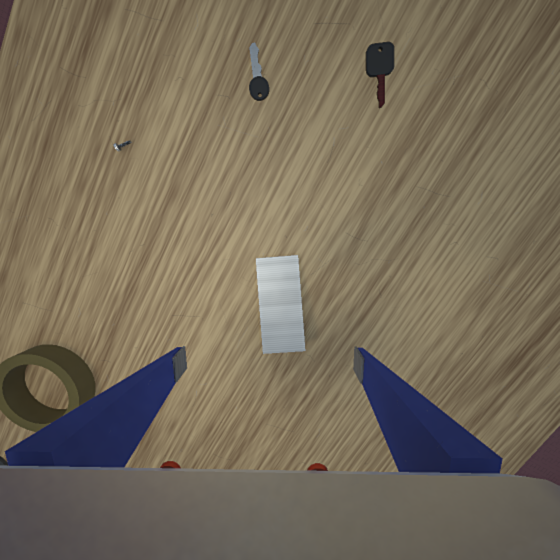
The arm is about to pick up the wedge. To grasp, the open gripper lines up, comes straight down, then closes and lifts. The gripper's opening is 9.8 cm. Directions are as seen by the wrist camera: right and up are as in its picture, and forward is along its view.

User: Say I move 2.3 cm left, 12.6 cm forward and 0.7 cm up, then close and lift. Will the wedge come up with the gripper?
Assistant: No.

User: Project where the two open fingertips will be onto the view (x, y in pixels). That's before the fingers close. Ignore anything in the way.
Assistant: (209, 314) and (297, 314)

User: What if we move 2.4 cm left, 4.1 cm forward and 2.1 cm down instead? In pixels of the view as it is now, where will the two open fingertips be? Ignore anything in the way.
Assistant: (175, 367) and (304, 368)

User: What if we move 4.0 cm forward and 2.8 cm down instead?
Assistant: (207, 376) and (337, 377)
